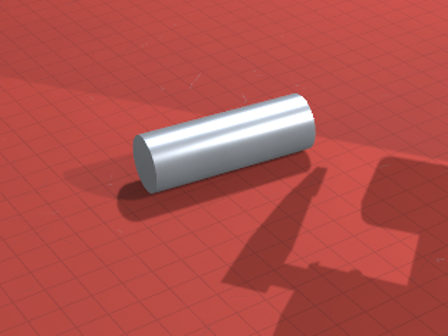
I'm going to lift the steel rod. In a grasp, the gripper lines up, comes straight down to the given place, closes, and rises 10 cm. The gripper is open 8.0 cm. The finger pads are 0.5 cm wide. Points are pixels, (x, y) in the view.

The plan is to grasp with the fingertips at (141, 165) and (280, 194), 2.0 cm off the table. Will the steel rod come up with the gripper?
No.
